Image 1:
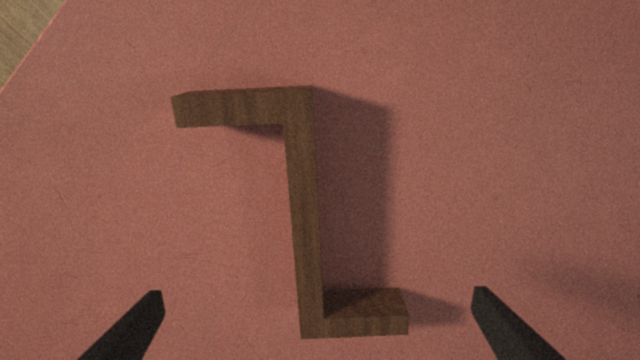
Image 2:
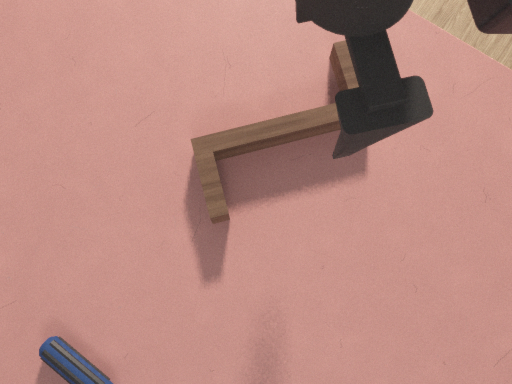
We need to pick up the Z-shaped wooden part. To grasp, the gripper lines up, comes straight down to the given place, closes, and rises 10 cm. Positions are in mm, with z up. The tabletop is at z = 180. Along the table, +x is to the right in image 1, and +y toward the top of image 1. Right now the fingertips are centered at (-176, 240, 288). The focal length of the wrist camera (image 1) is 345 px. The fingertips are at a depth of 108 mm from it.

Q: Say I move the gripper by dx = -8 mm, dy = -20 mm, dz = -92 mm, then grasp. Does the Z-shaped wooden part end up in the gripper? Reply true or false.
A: true

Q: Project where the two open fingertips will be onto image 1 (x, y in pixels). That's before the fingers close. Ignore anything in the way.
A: (219, 222) and (386, 221)

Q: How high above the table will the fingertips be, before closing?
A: 17 mm

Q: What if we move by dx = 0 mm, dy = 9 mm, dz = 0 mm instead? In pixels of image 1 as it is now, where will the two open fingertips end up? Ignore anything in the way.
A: (158, 277) and (477, 273)

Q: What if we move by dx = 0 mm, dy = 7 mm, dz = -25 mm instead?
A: (187, 241) and (447, 238)
